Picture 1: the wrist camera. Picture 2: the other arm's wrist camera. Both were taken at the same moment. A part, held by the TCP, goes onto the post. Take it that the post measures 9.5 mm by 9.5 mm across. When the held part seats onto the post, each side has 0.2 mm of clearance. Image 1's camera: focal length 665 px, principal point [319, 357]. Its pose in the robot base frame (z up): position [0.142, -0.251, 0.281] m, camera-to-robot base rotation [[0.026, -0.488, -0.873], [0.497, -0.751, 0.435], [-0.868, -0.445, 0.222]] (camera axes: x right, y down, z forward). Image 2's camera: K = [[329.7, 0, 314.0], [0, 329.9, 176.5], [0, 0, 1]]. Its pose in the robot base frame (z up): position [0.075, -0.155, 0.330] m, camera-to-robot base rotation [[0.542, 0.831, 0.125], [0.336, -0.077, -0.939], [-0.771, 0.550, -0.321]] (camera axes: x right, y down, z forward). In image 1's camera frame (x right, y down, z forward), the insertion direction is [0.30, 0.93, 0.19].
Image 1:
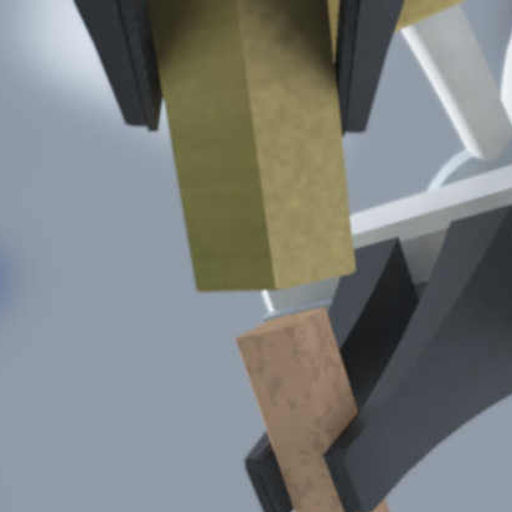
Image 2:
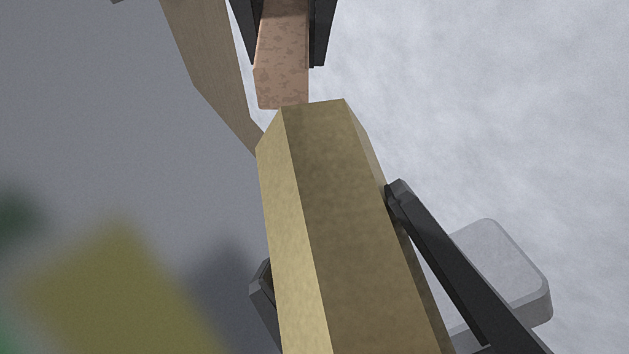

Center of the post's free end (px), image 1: [280, 322]
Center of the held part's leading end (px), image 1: [277, 275]
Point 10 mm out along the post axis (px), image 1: [256, 249]
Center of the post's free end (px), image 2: [282, 90]
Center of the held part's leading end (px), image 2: [311, 138]
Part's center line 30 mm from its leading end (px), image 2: [357, 306]
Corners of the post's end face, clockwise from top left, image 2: [251, 67], [308, 68], [308, 110], [258, 109]
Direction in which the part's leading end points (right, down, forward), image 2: [-0.20, -0.80, 0.56]
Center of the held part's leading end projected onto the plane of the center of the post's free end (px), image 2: [311, 113]
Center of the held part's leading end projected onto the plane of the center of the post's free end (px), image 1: [293, 326]
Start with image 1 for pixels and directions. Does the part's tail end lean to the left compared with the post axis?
No
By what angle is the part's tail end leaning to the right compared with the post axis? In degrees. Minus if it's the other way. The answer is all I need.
10.2
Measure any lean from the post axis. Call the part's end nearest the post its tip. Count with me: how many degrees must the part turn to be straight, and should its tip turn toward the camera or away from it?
5.6 degrees, toward the camera.
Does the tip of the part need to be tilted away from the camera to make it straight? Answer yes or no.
no
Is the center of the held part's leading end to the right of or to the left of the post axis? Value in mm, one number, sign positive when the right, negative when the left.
1
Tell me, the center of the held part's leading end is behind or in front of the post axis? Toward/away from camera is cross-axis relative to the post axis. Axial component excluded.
In front
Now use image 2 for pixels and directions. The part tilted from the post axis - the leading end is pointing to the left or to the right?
Left
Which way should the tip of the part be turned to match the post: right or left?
Right
